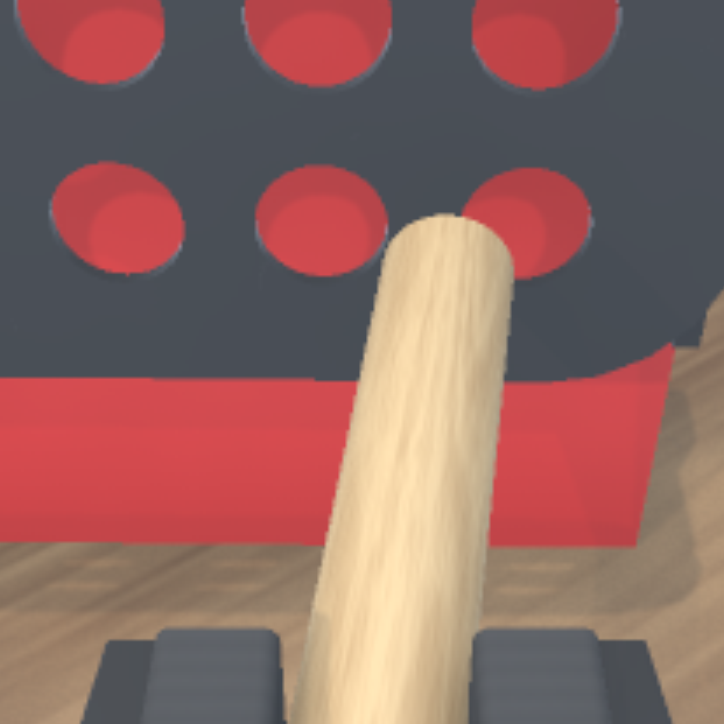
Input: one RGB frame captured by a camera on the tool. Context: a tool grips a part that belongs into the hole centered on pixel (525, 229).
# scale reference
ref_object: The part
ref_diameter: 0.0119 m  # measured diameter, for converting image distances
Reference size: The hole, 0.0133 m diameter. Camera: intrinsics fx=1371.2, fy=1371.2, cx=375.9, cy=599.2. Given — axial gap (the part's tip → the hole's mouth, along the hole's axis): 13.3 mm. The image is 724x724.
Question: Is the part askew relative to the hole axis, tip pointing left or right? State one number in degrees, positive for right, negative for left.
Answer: 7.7
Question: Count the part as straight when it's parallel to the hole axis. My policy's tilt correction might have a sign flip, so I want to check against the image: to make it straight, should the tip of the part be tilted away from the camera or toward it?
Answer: The tip should be tilted away from the camera.
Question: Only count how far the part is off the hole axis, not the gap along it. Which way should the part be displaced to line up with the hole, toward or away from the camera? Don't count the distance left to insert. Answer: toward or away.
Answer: away
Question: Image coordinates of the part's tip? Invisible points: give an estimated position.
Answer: (449, 262)
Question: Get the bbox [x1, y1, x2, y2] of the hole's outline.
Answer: [459, 168, 592, 286]
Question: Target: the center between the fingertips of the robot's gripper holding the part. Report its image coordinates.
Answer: (376, 689)
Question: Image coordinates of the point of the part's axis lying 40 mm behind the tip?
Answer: (399, 591)
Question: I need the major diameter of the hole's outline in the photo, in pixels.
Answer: 135 px
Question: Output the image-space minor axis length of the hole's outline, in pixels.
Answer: 117 px
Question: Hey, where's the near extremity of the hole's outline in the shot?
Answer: (520, 168)
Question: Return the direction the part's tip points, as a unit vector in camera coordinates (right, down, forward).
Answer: [0.12, -0.75, 0.65]
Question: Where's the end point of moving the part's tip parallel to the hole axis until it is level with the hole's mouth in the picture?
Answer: (444, 190)
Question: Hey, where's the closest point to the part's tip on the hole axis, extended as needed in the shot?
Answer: (536, 303)
